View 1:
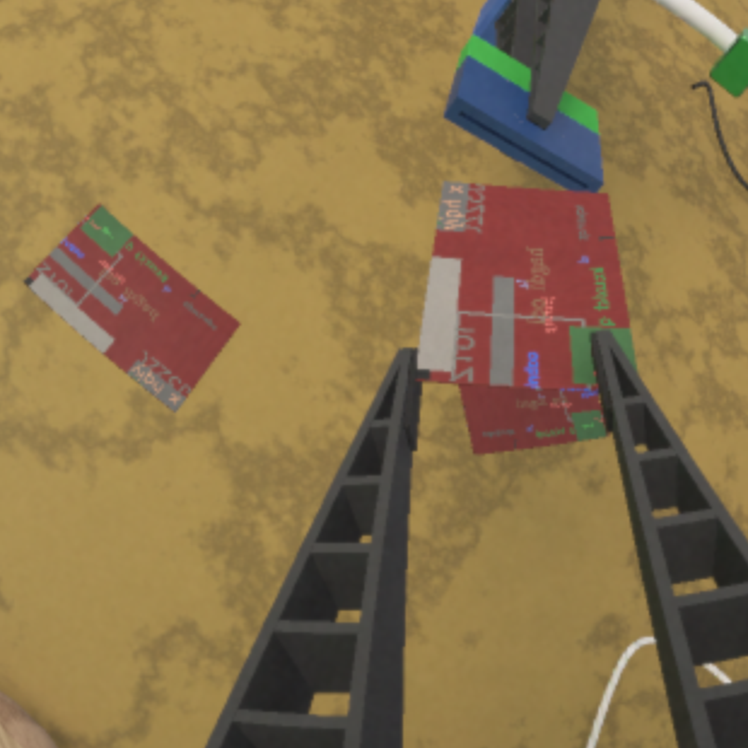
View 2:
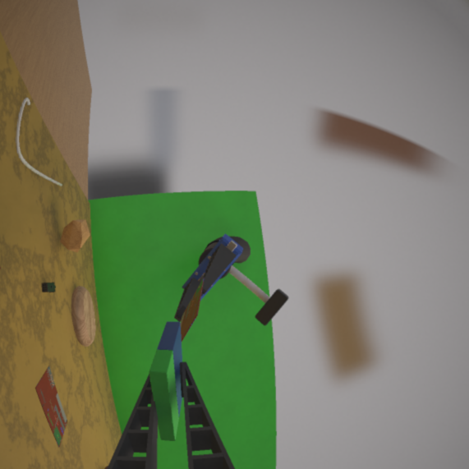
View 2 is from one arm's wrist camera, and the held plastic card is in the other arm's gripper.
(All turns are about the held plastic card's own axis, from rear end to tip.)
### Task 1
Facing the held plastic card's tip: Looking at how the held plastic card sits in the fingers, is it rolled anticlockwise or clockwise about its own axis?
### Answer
anticlockwise
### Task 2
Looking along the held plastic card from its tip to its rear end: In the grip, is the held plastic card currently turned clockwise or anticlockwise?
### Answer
anticlockwise
